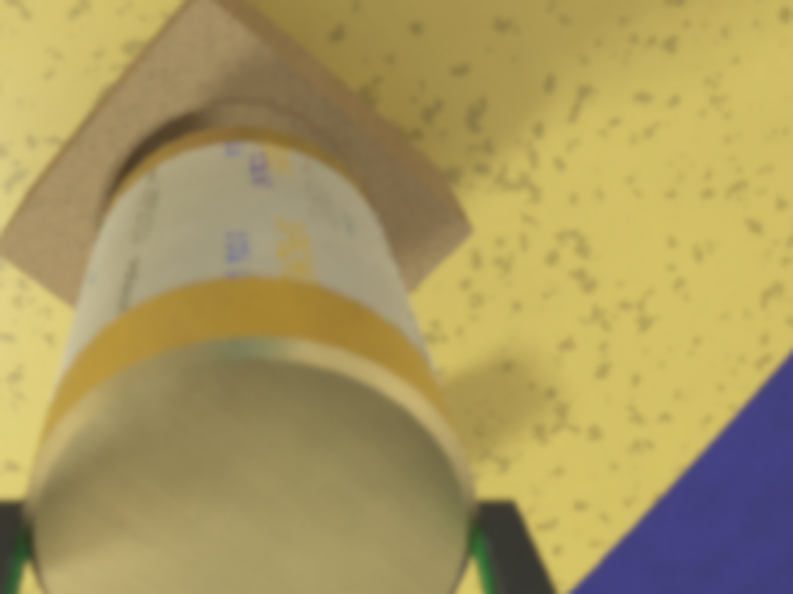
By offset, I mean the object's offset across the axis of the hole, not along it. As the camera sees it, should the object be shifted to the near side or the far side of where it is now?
the far side
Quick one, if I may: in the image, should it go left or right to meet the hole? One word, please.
left
